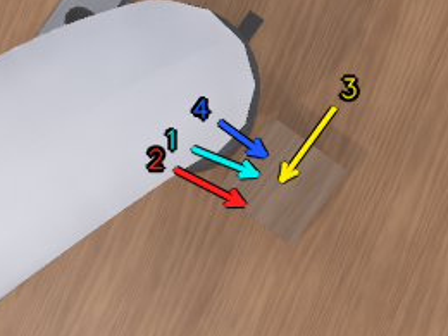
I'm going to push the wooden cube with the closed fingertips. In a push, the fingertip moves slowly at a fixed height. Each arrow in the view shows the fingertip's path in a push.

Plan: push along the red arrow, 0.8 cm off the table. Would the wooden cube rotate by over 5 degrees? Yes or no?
Yes
